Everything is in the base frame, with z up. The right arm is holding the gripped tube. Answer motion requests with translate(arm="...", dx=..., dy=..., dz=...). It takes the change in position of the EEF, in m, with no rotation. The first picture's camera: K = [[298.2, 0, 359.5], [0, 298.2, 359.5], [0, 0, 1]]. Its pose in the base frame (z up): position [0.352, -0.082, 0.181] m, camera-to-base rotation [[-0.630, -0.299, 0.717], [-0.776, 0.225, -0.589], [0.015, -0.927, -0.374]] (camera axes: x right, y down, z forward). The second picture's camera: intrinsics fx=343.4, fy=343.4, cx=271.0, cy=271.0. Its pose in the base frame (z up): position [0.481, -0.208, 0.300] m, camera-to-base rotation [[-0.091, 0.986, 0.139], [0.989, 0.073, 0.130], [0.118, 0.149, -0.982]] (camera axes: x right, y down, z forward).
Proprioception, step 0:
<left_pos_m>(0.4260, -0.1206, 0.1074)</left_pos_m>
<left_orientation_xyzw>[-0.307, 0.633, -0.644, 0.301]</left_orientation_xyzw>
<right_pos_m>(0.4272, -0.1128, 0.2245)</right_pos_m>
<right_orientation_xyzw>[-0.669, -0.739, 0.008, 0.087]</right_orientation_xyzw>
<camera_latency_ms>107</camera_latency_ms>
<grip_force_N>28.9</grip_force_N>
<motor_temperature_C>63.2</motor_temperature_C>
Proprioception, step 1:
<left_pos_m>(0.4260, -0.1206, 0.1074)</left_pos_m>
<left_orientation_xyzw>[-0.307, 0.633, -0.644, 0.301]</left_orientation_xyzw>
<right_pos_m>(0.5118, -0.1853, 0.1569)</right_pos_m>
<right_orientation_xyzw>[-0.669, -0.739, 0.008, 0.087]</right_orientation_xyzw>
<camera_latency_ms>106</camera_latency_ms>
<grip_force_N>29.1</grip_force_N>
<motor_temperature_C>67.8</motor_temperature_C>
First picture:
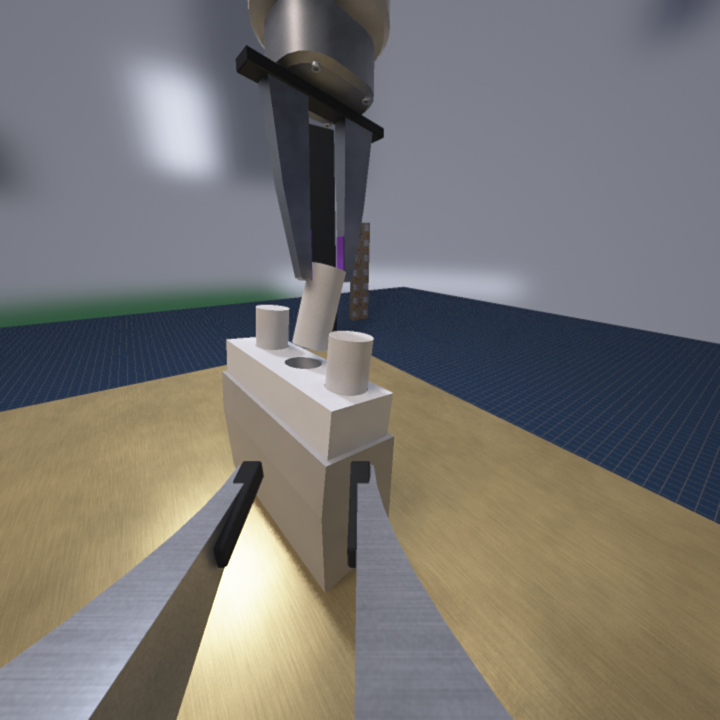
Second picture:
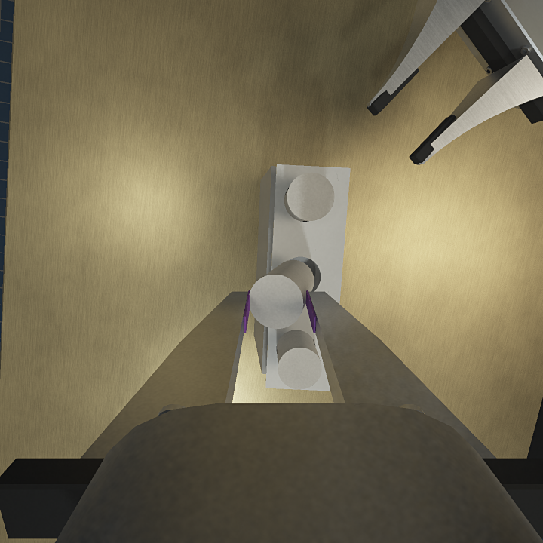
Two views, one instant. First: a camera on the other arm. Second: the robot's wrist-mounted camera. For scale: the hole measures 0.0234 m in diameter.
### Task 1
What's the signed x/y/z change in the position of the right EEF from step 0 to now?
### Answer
(0.0846, -0.0725, -0.0676)
